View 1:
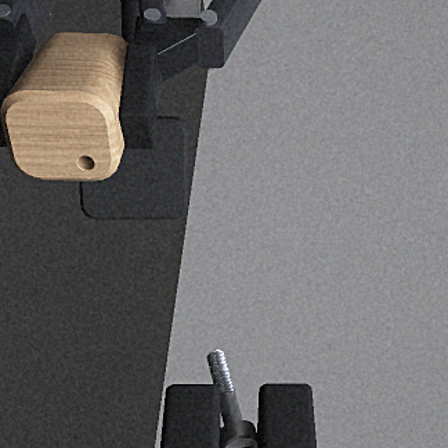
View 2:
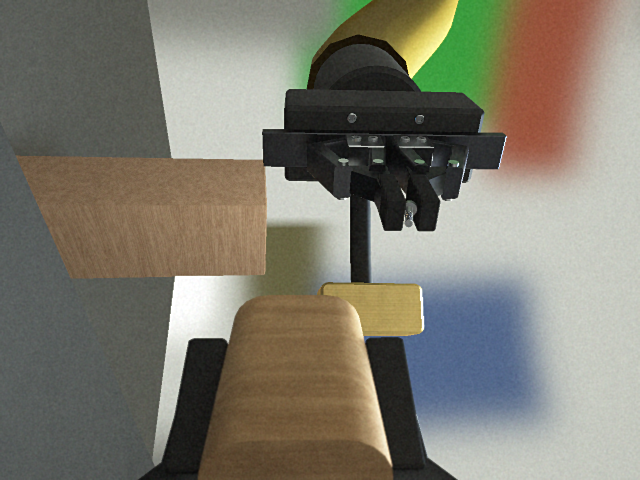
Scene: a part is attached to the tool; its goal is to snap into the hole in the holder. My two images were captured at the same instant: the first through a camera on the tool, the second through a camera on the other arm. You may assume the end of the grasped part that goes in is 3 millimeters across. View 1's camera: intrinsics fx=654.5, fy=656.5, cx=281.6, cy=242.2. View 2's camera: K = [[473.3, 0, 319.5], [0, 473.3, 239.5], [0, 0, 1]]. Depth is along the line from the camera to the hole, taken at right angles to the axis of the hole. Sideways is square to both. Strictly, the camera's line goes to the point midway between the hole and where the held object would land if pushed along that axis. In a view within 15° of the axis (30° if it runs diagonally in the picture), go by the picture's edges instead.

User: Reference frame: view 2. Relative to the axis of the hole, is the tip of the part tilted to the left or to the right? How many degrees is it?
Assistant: 12.6° left
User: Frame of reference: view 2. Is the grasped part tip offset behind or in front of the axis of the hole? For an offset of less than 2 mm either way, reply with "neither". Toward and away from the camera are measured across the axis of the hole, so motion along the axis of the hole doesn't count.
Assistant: behind
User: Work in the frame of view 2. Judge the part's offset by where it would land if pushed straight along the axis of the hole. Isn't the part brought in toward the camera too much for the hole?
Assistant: No
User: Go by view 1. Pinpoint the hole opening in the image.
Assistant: (85, 163)
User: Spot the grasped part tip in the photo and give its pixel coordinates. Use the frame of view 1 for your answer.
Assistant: (215, 355)
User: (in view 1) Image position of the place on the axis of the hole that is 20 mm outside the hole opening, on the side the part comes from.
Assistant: (68, 208)
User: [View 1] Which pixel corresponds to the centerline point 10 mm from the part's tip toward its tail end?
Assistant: (228, 404)
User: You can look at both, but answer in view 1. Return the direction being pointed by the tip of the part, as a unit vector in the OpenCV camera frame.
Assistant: [-0.27, -0.60, 0.75]
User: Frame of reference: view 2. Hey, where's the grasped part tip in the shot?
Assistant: (408, 223)
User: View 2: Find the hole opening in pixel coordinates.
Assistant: (321, 315)
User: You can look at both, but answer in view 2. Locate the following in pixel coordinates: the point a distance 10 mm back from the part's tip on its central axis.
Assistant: (409, 214)
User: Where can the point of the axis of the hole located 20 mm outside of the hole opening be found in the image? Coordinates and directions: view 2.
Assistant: (318, 274)
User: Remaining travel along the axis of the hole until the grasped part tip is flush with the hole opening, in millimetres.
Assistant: 69.0 mm
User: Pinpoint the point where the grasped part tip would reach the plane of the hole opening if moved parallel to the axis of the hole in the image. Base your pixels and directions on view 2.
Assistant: (474, 333)
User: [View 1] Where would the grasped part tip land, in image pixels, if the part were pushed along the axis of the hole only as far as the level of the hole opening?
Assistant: (224, 149)
